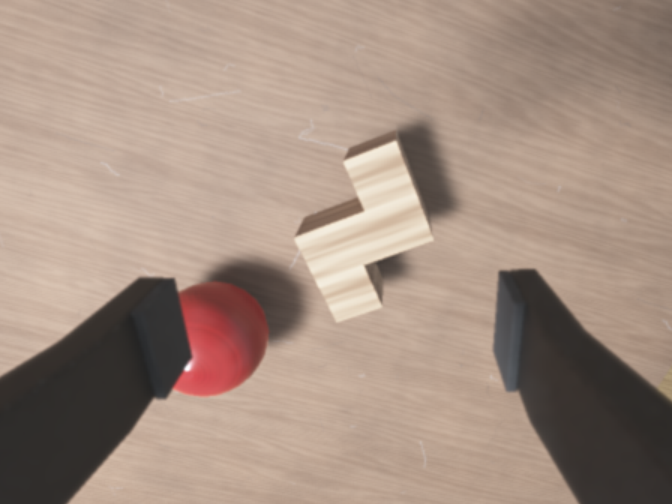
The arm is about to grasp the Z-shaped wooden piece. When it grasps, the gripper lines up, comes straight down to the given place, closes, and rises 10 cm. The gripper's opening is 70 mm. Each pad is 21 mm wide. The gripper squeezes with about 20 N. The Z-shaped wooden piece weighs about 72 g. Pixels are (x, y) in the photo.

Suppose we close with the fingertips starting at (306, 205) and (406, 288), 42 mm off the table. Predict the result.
The fingers miss it, and close on air.
